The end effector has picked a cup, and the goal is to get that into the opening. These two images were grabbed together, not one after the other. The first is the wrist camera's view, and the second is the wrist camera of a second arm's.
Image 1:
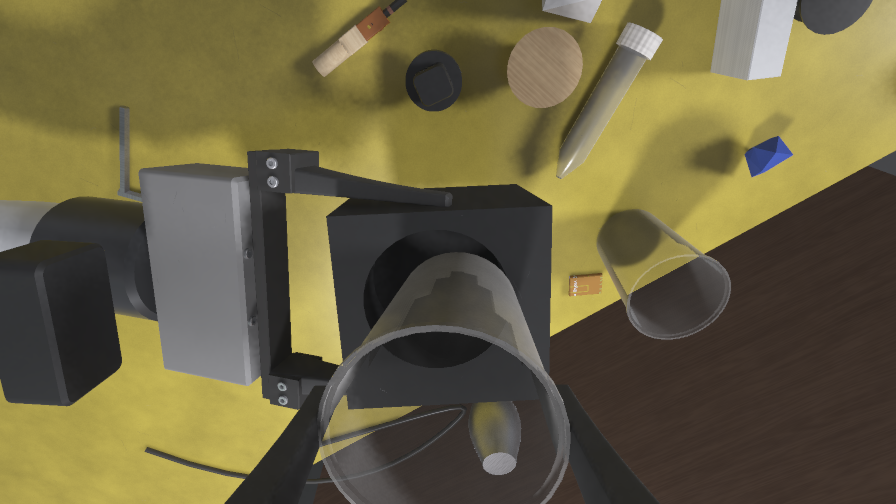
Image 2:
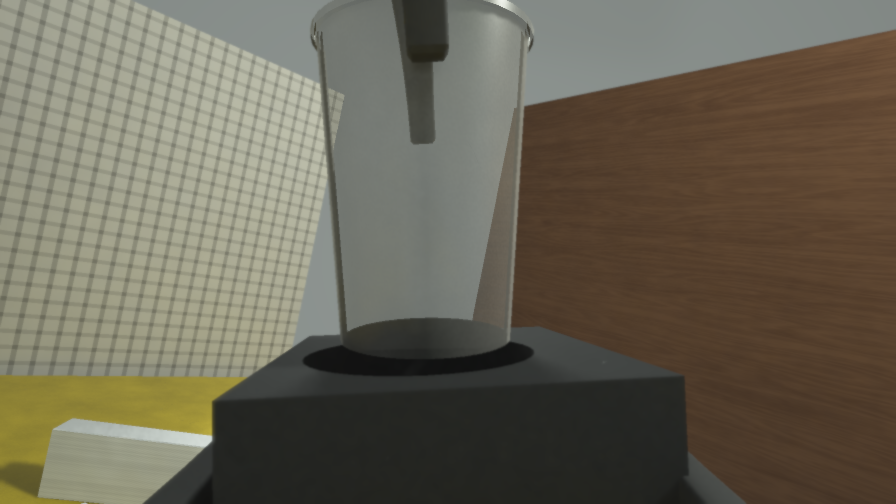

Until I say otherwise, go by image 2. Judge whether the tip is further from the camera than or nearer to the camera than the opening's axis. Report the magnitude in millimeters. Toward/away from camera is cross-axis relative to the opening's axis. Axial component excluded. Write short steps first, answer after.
Image 2: tip at (426, 335), opening at (419, 351)
Image 1: tip at (457, 308), opening at (437, 301)
Let g be the gap along the axis, d the offset away from image 2's camera, and s the offset to the right in image 2
s ≈ 1.9 mm
In image 2 it looks 4.6 mm out along the axis: 0.99 g + 0.16 d = 4.6
In image 1 it looks 8.6 mm across the axis (right is positive): 1.0 d - 0.03 s = 8.6
Solving: g = 3.2 mm, d = 8.7 mm
Answer: 8.7 mm further
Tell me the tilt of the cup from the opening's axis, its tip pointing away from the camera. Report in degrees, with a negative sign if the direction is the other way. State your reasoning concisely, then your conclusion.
If it were straight, the cup would be seen about 83° from end-on
It's seen about 77° from end-on
Its tail end leans 83 - 77 = 6° nearer to the camera, so its tip points further from the camera
Answer: 6
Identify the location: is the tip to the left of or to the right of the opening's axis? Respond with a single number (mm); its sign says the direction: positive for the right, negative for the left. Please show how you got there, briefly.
Tip at (426, 335), opening at (419, 351)
Gap along the axis ≈ 3.3 mm
Pushed straight in, it lands at (426, 346)
Its miss has a component of 6.6 px to the right
Scale that way ≈ 3.46 px/mm
Offset = 6.6 / 3.46 = 1.9 mm
Answer: 1.9
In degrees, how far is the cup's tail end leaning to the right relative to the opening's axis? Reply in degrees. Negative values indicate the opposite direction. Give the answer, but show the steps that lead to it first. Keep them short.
Tip at (426, 335)
50 mm back along its center line: (424, 167)
If it were straight, that would be at (421, 170)
The difference has a component of 2.7 px to the right
At about 3.36 px/mm, that's 2.7 / 3.36 = 0.8 mm
Its tail end leans asin(0.8 / 50) = 1° that way, so its tip points to the left
Answer: 1
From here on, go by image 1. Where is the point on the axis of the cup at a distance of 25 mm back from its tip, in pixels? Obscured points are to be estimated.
(454, 334)
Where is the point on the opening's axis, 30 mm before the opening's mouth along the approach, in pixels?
(438, 330)
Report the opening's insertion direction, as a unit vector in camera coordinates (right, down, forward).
[-0.03, -0.27, 0.96]
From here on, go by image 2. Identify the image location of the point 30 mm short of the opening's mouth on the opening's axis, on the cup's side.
(417, 245)
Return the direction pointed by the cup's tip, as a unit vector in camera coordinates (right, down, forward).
[0.01, 1.00, 0.07]
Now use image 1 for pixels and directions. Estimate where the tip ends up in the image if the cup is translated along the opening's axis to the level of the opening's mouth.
(457, 306)
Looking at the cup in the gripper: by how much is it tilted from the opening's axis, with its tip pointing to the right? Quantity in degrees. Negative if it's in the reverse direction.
6
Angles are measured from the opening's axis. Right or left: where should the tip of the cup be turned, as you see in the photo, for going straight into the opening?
left
